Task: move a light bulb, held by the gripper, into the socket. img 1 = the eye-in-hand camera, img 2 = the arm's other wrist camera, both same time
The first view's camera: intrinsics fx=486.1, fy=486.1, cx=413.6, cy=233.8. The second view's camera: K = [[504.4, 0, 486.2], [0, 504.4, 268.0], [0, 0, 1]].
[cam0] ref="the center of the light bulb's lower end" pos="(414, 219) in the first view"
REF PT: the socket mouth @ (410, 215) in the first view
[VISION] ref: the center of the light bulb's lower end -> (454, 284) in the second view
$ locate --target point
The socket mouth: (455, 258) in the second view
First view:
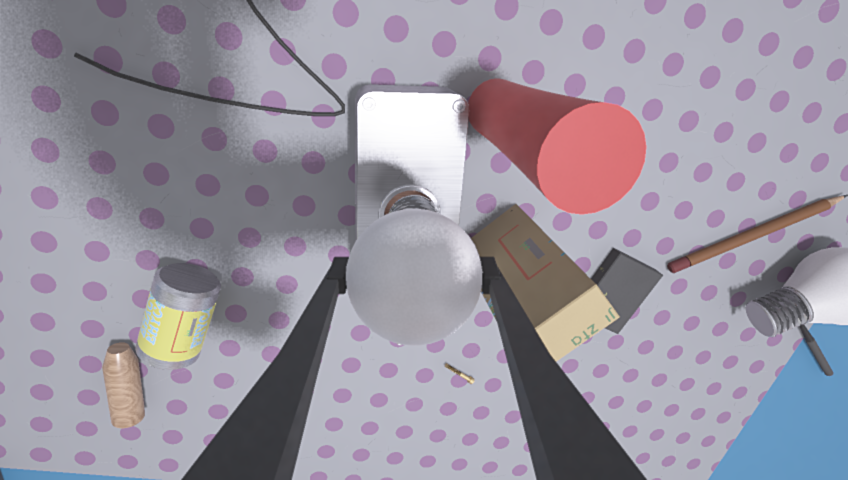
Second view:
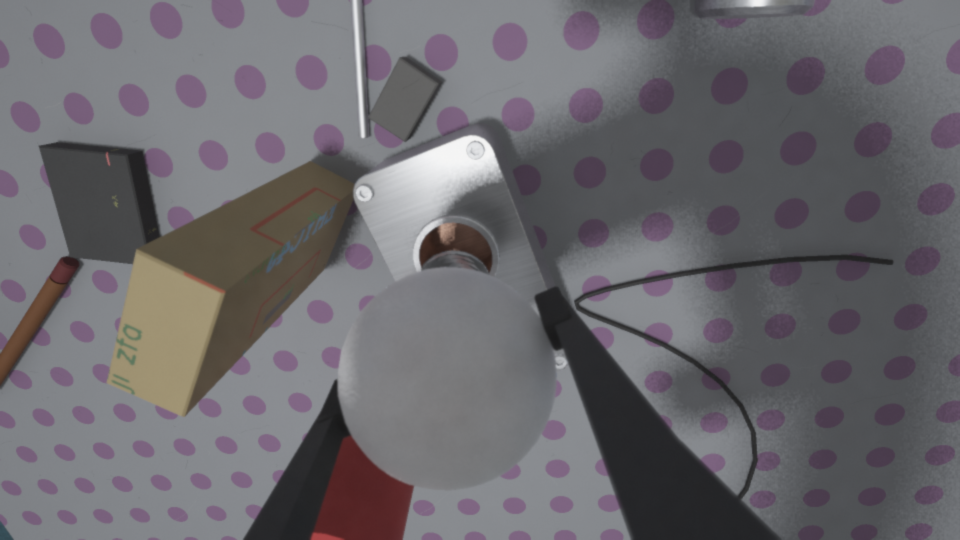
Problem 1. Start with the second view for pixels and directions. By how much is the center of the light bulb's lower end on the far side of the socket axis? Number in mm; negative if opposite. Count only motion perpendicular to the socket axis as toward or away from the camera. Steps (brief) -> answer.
The second view: leading end at (454, 284), socket at (455, 258)
The first view: leading end at (414, 219), socket at (410, 215)
Let g be the gap along the axis, d the offset away from the second view's camera, and s the offset to the right in the second view
s ≈ 2.9 mm
In the second view it looks 8.5 mm out along the axis: 0.41 g + 0.91 d - 0.02 s = 8.5
In the first view it looks 2.1 mm out along the axis: 0.39 g - 0.42 d - 0.82 s = 2.1
Solving: g = 14.6 mm, d = 2.8 mm
Answer: 2.8

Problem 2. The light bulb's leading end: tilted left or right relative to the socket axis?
left

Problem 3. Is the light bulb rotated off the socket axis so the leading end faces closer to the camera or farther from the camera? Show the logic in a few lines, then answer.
If it were straight, the light bulb would be seen about 27° from end-on
It's seen about 22° from end-on
Its rear end leans 27 - 22 = 5° closer to the camera, so its leading end points farther from the camera
Answer: farther

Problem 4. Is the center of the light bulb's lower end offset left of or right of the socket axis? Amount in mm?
right, 2.9 mm
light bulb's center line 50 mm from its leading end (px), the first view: (414, 267)
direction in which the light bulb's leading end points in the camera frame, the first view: [0.00, -0.41, 0.91]
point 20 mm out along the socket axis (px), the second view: (446, 281)
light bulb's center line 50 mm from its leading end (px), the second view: (449, 359)
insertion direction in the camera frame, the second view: [0.09, -0.40, 0.91]
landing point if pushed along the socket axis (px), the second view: (460, 267)
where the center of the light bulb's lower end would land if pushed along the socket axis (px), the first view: (409, 208)

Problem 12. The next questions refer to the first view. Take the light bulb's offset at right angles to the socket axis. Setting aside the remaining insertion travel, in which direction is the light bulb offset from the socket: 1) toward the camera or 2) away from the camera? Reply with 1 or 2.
1

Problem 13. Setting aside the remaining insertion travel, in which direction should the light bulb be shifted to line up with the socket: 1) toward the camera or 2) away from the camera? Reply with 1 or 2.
2
